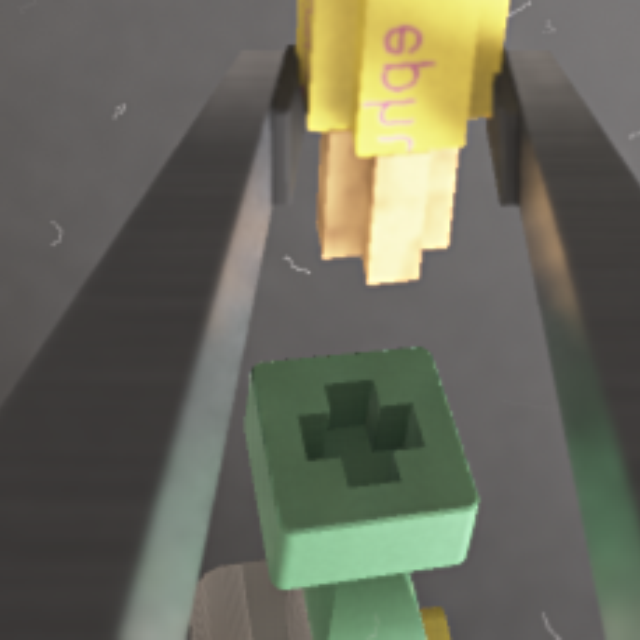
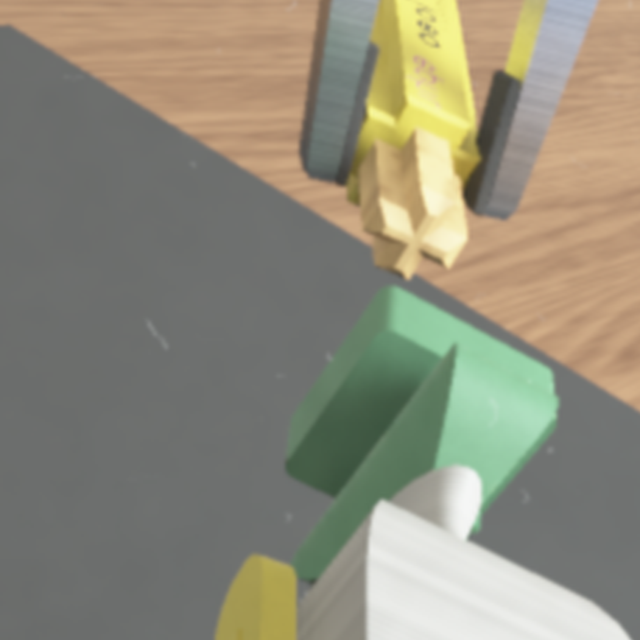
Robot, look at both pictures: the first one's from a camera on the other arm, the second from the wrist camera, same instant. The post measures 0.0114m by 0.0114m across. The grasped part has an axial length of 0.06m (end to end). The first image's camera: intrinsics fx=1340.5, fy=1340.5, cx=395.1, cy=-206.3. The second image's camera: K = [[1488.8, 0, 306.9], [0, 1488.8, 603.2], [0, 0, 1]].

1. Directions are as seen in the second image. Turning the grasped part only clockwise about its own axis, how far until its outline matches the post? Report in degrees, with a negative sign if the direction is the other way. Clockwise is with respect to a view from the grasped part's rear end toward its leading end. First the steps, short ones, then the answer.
Across its leading end, its midline runs from (333, 354) to (500, 440)
Matched to the post, that would run from (331, 358) to (503, 437)
So it's rolled about 3° clockwise
So: -3
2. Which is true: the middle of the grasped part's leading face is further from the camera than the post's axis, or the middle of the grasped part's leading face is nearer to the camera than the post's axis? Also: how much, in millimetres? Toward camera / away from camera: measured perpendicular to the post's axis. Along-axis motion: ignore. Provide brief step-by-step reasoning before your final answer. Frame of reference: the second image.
The second image: leading end at (418, 398), post at (415, 242)
The first image: leading end at (361, 431), post at (380, 248)
Let g be the gap along the axis, d the offset away from the second image's camera, and s the offset to the right in the second image
s ≈ -1.2 mm
In the second image it looks 15.5 mm out along the axis: 0.52 g + 0.86 d + 0.01 s = 15.5
In the first image it looks 17.7 mm out along the axis: 0.72 g - 0.66 d + 0.24 s = 17.7
Solving: g = 26.7 mm, d = 1.9 mm
So: 1.9 mm further
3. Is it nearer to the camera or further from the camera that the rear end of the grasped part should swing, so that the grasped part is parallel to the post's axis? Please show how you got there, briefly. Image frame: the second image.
Leading end at (418, 398)
30 mm back along its center line: (414, 596)
If it were straight, that would be at (437, 604)
The difference has a component of 9.3 px nearer to the camera
At about 8.12 px/mm, that's 9.3 / 8.12 = 1.1 mm
Its rear end leans asin(1.1 / 30) = 2° that way, so its leading end points further from the camera
So: Further
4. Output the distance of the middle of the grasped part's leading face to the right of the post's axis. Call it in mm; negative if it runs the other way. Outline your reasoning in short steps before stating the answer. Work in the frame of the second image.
Leading end at (418, 398), post at (415, 242)
Gap along the axis ≈ 26.8 mm
Pushed straight on, it lands at (406, 257)
Its miss has a component of 10.3 px to the left
Scale that way ≈ 8.77 px/mm
Offset = 10.3 / 8.77 = 1.2 mm
So: -1.2
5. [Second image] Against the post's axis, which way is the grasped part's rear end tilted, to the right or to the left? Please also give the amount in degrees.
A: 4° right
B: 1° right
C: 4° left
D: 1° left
C
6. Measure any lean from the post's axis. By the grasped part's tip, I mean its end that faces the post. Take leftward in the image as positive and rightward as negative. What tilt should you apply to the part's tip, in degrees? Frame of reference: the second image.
4°
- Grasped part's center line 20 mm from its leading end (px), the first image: (337, 560)
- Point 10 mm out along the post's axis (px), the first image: (374, 328)
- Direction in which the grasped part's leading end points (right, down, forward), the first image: [0.14, -0.90, -0.42]
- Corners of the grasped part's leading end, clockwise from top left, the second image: (385, 279), (557, 371), (448, 504), (285, 423)
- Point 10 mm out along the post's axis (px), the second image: (420, 290)
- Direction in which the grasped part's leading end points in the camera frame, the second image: [0.07, -0.68, 0.73]
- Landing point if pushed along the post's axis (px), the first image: (376, 231)
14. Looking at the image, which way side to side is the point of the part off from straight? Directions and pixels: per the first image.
Right
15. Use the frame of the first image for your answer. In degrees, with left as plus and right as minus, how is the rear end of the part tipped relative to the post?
+4°
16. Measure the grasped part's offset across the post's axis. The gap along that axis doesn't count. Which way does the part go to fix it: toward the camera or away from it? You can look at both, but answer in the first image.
Toward the camera, 2.1 mm.
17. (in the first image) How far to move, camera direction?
2.1 mm toward the camera.
